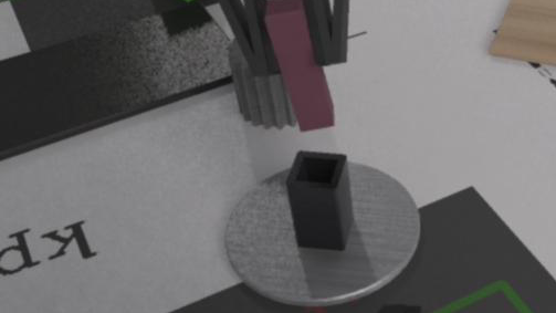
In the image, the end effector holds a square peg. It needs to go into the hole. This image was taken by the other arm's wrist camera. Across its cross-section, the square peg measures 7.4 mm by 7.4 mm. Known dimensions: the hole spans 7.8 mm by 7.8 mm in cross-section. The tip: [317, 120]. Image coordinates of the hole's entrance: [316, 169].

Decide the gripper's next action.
Tilt the square peg's top 7° to the right and 2° toward the viewer, pivoting on its tip. Roll it 15° clockwise, as seen from its top. Shift the square peg 1.7 mm to the left and 6.5 mm toward the viewer. Then push it straight in.
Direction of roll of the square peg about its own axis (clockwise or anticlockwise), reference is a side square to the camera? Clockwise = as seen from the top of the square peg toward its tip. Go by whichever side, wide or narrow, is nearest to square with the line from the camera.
clockwise
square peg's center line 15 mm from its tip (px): [300, 63]
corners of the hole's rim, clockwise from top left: [303, 156], [338, 159], [330, 183], [294, 180]
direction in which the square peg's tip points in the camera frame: [0.11, 0.73, 0.67]
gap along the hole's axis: 8.4 mm
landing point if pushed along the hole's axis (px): [321, 149]
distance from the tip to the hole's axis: 6.7 mm
